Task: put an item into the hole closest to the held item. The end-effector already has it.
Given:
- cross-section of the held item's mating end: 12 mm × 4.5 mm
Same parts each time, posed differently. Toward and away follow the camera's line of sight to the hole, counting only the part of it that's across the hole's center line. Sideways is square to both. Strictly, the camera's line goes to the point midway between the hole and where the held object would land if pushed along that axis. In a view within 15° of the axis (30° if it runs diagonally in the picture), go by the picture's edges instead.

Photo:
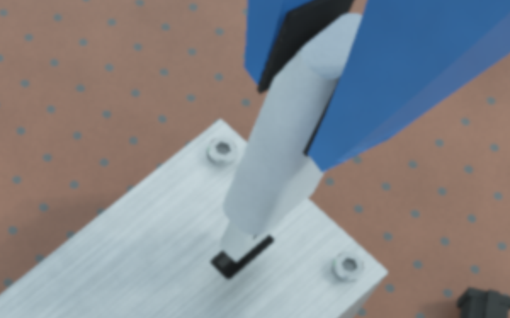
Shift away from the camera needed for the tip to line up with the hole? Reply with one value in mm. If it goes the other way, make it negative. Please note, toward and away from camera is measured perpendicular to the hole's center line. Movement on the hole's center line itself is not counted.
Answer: 0.1

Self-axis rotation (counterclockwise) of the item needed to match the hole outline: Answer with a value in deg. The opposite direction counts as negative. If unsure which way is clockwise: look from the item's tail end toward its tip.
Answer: 0

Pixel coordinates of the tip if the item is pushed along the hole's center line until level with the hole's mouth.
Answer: (241, 251)

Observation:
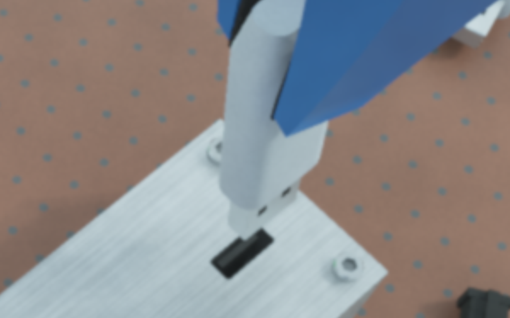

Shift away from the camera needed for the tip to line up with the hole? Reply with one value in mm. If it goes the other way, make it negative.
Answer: -0.2

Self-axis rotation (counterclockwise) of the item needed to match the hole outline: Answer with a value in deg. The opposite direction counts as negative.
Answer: 4

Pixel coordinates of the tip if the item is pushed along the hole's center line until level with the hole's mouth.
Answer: (243, 250)

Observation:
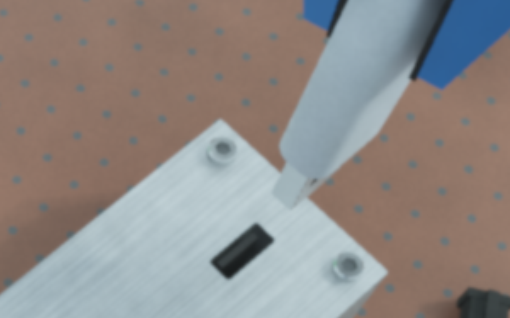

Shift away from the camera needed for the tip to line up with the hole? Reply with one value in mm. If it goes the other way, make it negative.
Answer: -2.2

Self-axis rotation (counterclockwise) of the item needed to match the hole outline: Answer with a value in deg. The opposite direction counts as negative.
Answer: -1

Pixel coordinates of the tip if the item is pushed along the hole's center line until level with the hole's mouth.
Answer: (268, 251)

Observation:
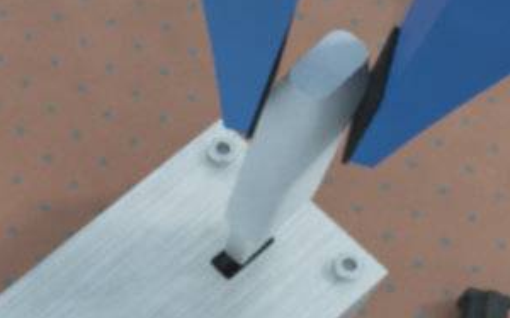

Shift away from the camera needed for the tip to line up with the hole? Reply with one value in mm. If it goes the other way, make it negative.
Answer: -2.3

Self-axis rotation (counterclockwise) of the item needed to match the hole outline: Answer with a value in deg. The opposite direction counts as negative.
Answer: -2

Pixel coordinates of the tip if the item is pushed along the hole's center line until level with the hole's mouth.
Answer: (251, 242)

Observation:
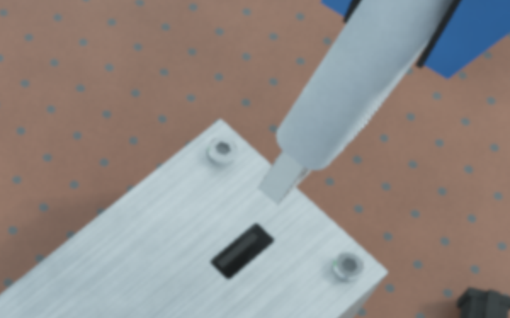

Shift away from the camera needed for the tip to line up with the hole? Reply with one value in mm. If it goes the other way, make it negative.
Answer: -1.0

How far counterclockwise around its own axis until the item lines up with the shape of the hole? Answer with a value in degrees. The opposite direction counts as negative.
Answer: -7

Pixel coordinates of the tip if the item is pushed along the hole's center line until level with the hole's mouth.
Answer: (250, 249)

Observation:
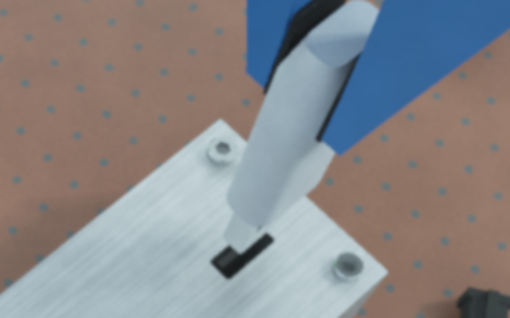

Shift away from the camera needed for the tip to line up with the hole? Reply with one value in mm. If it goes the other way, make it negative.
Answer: 0.0

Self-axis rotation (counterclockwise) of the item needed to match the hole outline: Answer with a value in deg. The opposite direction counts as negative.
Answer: 0

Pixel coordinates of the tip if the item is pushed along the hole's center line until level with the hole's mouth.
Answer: (242, 251)

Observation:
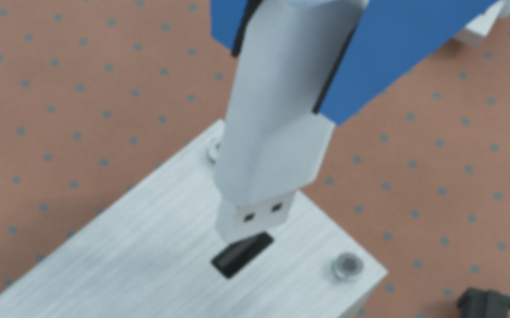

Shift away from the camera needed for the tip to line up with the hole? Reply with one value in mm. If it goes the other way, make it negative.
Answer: 1.8

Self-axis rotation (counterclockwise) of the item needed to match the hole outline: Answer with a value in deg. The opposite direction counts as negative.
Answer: 19

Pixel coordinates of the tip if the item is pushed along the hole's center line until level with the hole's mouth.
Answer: (234, 256)

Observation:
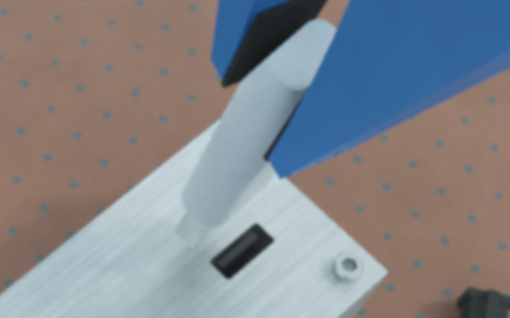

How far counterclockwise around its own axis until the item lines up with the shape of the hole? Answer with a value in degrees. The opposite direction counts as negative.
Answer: -2

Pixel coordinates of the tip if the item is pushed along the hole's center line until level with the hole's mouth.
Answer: (198, 236)
